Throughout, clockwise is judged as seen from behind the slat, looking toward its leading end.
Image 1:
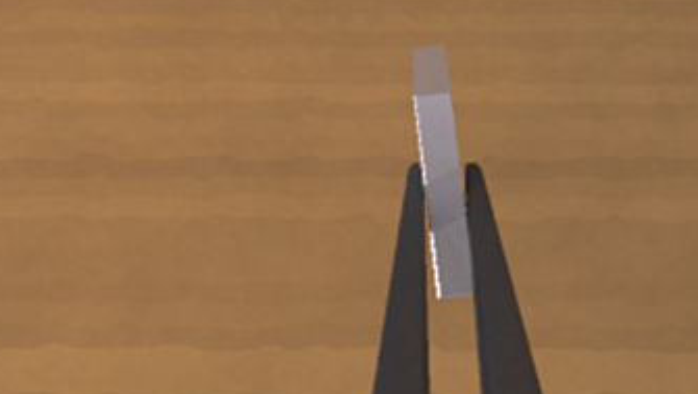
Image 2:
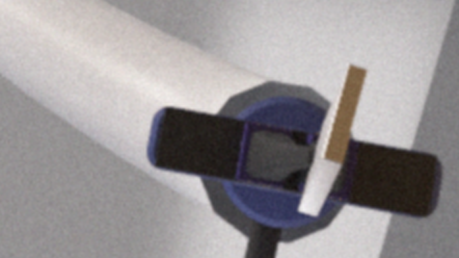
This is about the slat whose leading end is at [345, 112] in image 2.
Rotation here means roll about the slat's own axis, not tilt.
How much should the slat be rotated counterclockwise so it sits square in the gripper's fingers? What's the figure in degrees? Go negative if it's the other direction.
-7

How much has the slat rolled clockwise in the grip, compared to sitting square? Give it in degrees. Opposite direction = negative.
-7
